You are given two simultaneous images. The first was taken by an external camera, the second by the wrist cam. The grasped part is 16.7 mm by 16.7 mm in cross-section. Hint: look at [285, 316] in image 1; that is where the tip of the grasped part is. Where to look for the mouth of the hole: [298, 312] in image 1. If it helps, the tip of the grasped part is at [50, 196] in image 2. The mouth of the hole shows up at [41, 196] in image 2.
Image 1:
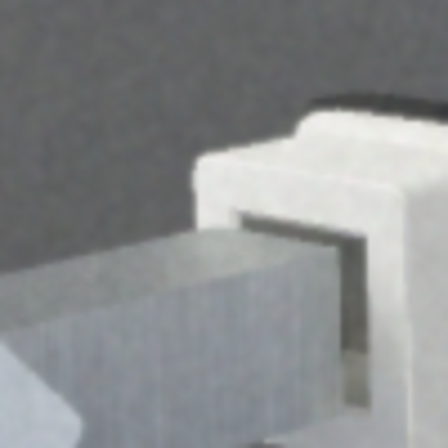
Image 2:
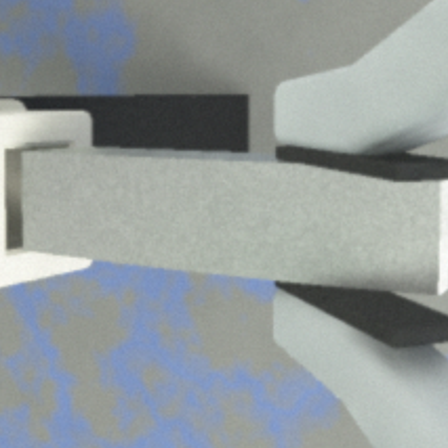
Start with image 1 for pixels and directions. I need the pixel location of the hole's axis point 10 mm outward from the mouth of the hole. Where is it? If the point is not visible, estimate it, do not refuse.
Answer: [229, 330]
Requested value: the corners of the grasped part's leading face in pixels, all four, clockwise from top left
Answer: [231, 235], [338, 255], [341, 400], [235, 374]
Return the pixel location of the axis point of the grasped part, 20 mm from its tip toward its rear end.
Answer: [143, 355]
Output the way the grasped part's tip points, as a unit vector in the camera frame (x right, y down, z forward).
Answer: [0.74, -0.07, 0.67]
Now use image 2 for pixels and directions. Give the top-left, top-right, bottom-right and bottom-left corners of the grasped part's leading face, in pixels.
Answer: [21, 157], [76, 152], [77, 233], [22, 243]
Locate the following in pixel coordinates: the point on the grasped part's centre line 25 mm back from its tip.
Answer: [170, 206]
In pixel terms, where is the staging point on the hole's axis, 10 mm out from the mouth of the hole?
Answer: [86, 199]
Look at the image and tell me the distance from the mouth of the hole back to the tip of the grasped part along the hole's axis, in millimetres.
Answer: 1.9
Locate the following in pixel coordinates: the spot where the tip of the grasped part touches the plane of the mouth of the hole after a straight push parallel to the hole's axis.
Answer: [42, 196]
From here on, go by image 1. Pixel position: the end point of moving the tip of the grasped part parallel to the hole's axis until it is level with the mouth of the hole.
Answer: [298, 313]
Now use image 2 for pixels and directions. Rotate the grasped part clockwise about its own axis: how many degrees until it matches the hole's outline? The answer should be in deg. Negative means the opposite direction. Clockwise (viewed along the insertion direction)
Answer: 0
